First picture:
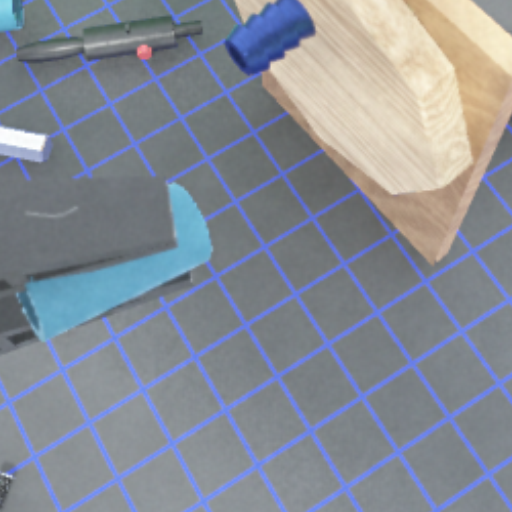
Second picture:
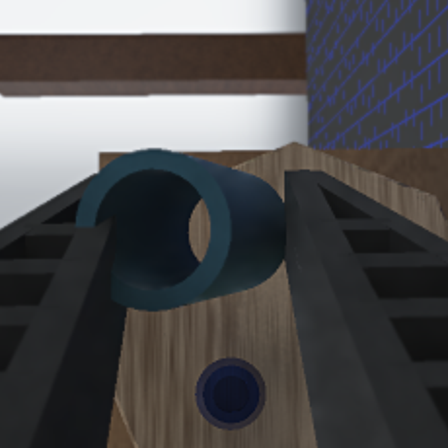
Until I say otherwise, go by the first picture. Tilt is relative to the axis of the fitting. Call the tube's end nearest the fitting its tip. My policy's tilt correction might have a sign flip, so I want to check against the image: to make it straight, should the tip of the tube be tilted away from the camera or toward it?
The tip should be tilted toward the camera.
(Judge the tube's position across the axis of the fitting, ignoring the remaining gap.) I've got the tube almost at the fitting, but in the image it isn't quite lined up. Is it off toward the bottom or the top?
bottom
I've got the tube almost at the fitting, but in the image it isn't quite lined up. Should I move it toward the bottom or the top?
top
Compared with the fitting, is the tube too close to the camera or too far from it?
Too close
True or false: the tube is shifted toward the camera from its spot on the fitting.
True
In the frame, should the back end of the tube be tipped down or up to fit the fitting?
down
